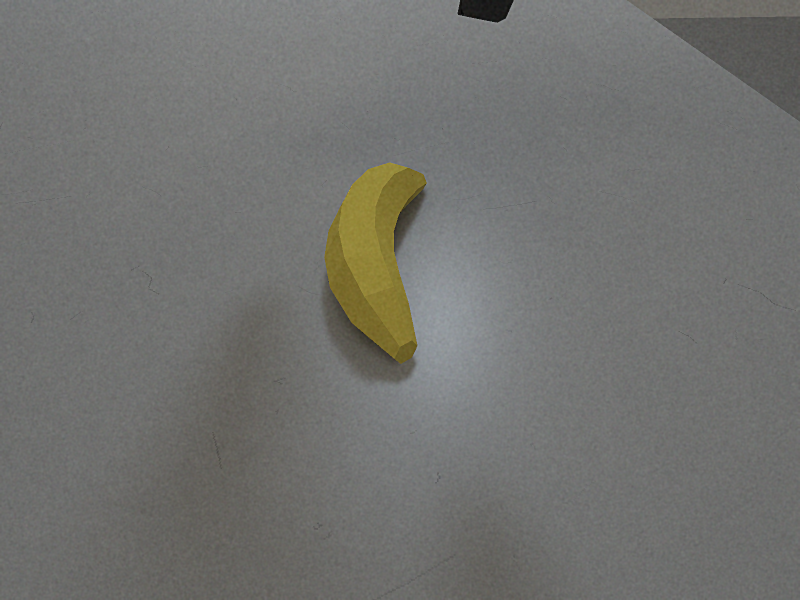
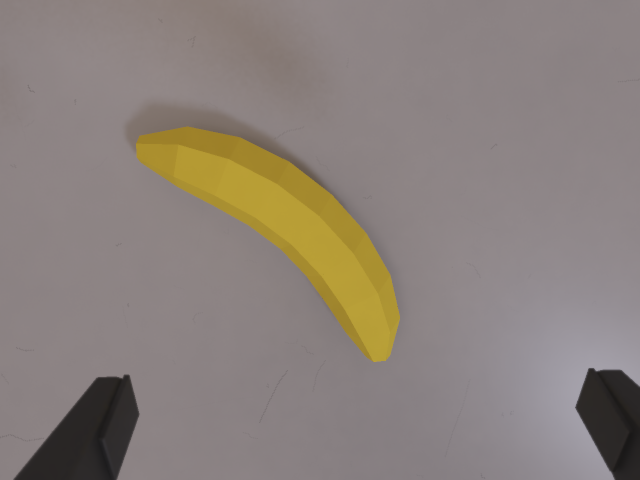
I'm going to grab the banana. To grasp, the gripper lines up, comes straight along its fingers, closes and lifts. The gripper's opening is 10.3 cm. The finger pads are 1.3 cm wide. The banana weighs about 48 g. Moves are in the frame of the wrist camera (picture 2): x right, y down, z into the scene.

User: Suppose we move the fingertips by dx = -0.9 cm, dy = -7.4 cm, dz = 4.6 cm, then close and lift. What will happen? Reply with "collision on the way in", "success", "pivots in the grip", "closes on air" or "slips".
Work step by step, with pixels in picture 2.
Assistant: Open fingertips: [157, 117] and [482, 114]
Their height above the table: 3.1 cm
Way in: clear.
Between the pads: nothing. They close 2.0 cm to the side of it.
Answer: closes on air

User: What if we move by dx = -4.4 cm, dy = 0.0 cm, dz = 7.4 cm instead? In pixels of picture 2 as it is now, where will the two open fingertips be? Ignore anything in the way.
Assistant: [84, 336] and [363, 332]

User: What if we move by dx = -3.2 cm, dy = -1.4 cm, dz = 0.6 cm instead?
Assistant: [10, 328] and [436, 322]

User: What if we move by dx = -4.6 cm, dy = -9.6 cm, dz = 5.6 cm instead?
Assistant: [55, 57] and [364, 55]

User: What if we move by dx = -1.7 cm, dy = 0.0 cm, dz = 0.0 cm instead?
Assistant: [62, 394] and [508, 387]

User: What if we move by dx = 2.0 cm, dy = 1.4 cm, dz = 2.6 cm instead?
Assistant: [237, 418] and [606, 413]

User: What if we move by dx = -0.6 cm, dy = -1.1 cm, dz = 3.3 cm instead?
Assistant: [152, 325] and [504, 320]

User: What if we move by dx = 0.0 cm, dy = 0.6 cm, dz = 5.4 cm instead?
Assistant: [191, 365] and [502, 360]
